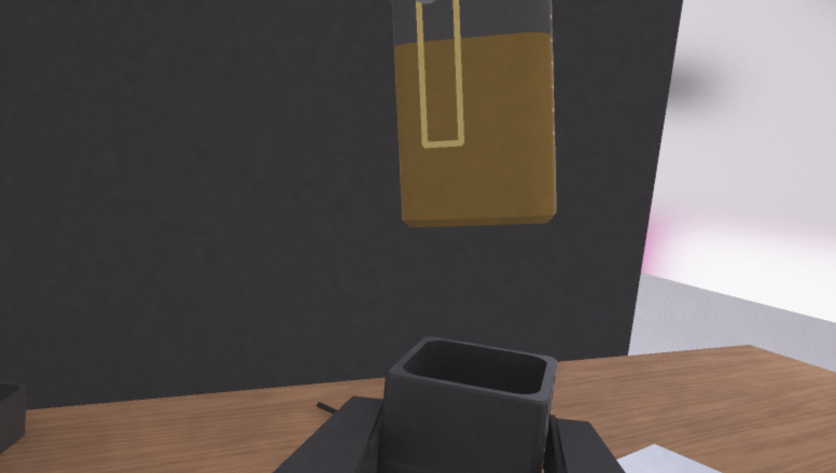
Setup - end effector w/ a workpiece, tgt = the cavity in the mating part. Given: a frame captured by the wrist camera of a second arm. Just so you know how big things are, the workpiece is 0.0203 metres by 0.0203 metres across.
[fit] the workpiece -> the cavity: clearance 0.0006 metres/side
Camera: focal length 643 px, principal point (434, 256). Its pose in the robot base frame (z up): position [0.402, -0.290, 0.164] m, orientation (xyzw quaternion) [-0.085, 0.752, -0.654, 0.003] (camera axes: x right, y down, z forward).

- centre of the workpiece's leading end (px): (483, 221)
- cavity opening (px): (478, 364)
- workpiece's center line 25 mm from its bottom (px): (477, 42)
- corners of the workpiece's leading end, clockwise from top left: (406, 227), (433, 220), (550, 216), (547, 223)
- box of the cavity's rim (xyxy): [396, 338, 548, 397]
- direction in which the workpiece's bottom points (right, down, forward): [0.04, 0.99, 0.10]
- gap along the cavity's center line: 24.2 mm
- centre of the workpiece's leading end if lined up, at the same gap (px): (495, 218)
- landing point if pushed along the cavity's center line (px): (464, 382)
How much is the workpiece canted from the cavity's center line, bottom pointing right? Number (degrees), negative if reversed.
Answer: 9
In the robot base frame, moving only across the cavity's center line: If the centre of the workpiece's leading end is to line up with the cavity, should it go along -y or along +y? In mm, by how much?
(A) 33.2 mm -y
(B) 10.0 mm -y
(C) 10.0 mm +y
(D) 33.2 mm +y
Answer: B
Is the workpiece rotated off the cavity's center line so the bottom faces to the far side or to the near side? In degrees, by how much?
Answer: near side, 2 degrees
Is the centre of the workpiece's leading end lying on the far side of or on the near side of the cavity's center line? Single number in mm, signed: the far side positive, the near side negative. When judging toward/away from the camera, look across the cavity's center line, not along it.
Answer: -9.9
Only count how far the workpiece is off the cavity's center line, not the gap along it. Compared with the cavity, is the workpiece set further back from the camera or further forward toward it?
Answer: Further forward
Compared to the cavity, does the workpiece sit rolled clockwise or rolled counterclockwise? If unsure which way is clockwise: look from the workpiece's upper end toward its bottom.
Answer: counterclockwise
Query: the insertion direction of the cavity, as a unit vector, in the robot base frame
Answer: [0.00, 0.00, -1.00]
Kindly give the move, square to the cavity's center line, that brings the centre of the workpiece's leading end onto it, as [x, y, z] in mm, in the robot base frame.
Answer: [-1.3, -10.0, 0.0]
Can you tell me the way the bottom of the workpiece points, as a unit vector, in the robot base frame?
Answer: [-0.15, 0.02, -0.99]
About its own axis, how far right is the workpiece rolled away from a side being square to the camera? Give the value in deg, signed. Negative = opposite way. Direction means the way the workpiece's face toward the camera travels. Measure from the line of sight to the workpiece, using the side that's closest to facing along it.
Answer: -7
